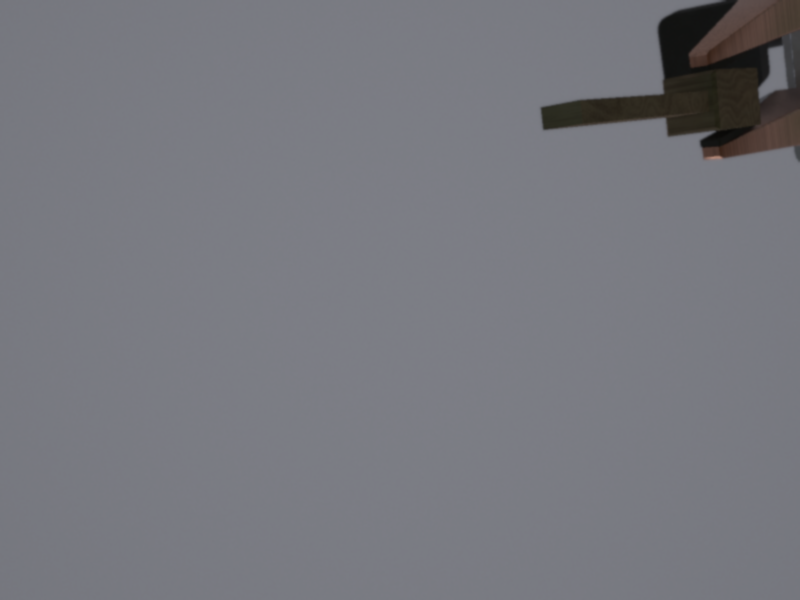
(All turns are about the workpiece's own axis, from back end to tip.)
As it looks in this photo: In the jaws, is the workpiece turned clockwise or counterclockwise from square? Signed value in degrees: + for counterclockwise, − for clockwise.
3
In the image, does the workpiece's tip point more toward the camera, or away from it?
toward
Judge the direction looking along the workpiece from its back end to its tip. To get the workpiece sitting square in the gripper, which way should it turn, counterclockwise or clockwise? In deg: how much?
3° counterclockwise
